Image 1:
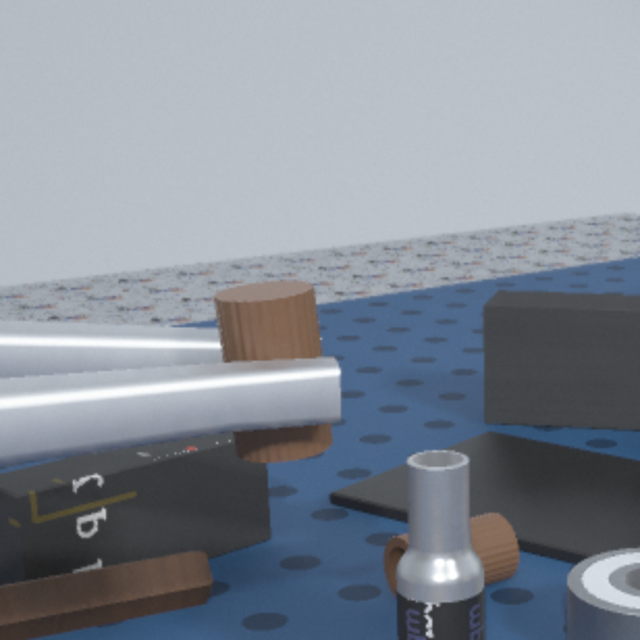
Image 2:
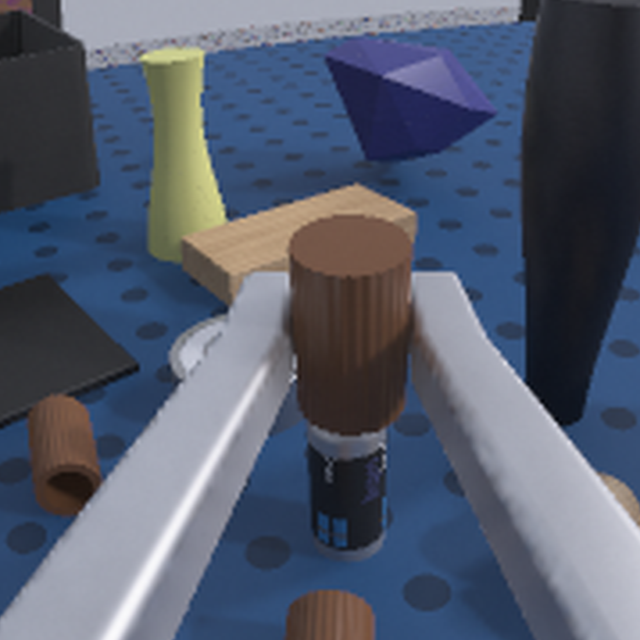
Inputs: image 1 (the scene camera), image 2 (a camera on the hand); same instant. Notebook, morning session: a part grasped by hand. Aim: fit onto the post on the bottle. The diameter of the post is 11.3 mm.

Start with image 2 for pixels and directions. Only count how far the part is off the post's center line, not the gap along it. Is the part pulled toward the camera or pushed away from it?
pulled

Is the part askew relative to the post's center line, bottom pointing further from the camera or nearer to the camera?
further

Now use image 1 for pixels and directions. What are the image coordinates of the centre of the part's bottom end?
(284, 447)

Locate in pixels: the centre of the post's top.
(438, 459)

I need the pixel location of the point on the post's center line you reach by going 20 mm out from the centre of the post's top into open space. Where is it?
(436, 351)

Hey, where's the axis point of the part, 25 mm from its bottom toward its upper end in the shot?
(266, 307)

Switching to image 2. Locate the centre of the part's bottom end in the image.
(351, 399)

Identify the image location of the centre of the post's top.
(345, 330)

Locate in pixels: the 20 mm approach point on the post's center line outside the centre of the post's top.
(344, 232)

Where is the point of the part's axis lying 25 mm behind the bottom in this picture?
(350, 260)

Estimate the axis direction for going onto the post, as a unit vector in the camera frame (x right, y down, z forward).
[0.00, 0.89, 0.46]

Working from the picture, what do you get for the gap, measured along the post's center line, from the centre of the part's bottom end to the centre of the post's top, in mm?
5 mm

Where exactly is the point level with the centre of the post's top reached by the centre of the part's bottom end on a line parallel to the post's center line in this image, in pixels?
(351, 422)

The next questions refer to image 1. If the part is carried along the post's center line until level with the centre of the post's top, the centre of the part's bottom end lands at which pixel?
(286, 472)
